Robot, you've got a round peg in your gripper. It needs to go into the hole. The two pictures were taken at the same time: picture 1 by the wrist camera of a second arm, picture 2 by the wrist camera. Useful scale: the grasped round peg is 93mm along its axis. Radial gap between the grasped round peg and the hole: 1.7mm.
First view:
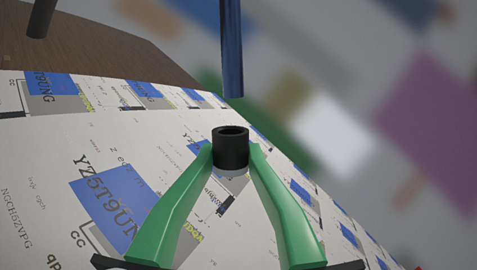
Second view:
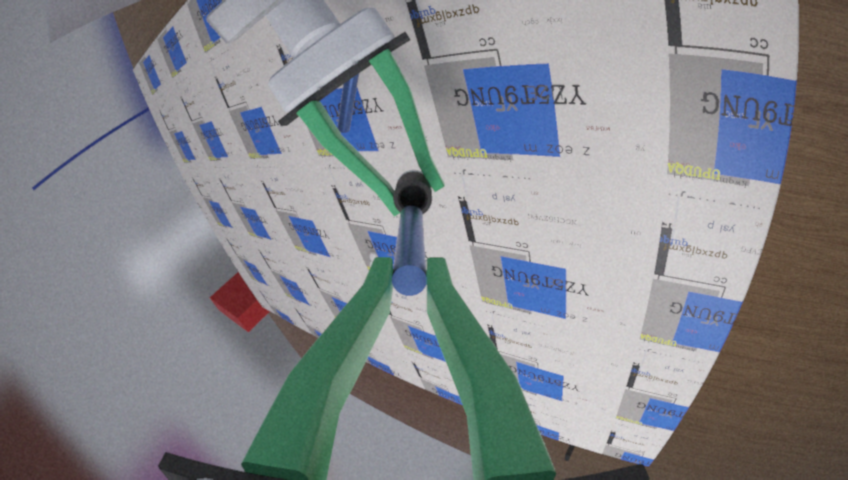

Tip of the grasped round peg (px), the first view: (233, 96)
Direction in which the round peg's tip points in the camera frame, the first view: [0.04, 0.94, 0.33]
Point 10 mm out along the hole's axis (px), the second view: (412, 203)
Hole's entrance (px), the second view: (412, 199)
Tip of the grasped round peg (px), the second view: (411, 216)
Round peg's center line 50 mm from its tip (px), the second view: (410, 244)
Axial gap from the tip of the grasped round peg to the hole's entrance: 25.8 mm
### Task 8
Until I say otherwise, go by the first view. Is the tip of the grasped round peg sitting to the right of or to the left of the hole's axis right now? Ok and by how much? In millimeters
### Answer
Right, 2.8 mm
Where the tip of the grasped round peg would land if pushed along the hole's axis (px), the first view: (233, 129)
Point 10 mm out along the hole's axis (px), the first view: (230, 117)
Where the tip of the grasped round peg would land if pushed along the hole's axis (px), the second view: (412, 204)
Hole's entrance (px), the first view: (230, 130)
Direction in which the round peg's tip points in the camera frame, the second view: [-0.02, -0.37, 0.93]
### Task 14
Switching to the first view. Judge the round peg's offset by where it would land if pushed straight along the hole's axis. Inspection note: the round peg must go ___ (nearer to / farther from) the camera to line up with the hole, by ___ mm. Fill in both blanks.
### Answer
Nearer to, 3.6 mm
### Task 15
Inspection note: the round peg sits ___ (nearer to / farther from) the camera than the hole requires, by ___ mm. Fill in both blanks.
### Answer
Farther from, 3.6 mm
